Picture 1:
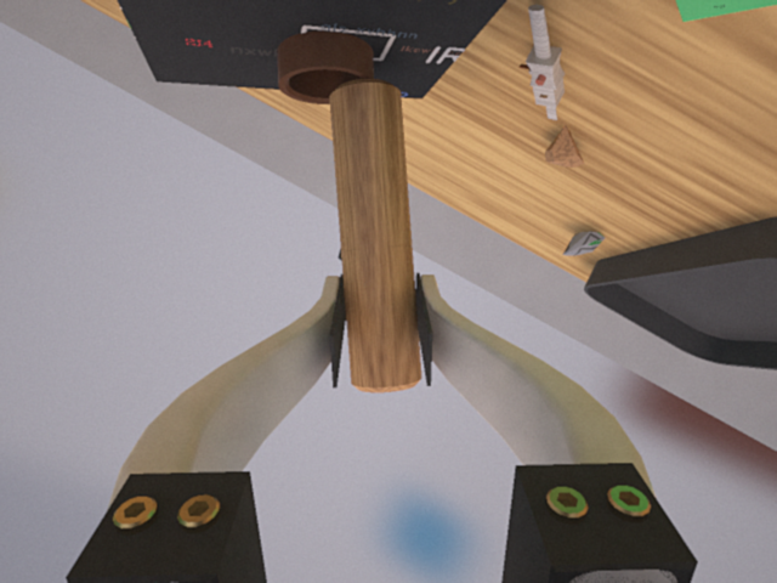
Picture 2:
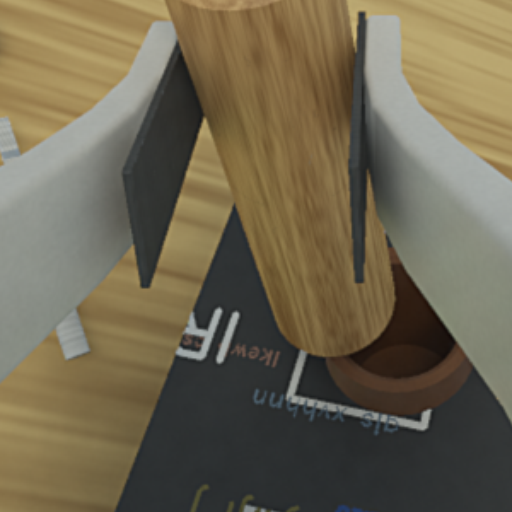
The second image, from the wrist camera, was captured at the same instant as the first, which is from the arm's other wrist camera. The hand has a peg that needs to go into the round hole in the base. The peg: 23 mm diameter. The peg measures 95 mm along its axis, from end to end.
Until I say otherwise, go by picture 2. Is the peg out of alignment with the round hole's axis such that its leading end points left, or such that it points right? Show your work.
Leading end at (335, 304)
50 mm back along its center line: (295, 148)
If it were straight, that would be at (308, 147)
The difference has a component of 12.9 px left
At about 6.5 px/mm, that's 12.9 / 6.5 = 2.0 mm
Its back end leans asin(2.0 / 50) = 2° that way, so its leading end points right
So: right
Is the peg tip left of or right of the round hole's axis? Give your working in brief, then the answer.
Leading end at (335, 304), round hole at (398, 316)
Gap along the axis ≈ 0.5 mm
Pushed straight in, it lands at (335, 305)
Its miss has a component of 60.9 px left
Scale that way ≈ 5.29 px/mm
Offset = 60.9 / 5.29 = 11.5 mm
So: left
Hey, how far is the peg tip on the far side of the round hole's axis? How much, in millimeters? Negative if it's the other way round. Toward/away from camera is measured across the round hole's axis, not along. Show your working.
Picture 2: leading end at (335, 304), round hole at (398, 316)
Picture 1: leading end at (364, 91), round hole at (326, 87)
Let g be the gap along the axis, d the offset away from picture 2's camera, and s the offset to the right in picture 2
s ≈ -11.5 mm
In picture 2 it looks 3.1 mm out along the axis: 0.46 g + 0.88 d + 0.05 s = 3.1
In picture 1 it looks 1.0 mm out along the axis: 0.93 g + 0.36 d + 0.08 s = 1.0
Solving: g = 0.6 mm, d = 3.9 mm
So: +3.9
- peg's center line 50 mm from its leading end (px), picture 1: (376, 247)
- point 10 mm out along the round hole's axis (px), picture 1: (328, 119)
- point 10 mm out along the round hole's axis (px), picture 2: (396, 289)
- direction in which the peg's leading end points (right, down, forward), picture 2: [0.09, 0.66, 0.75]
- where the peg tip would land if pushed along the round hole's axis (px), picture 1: (364, 89)
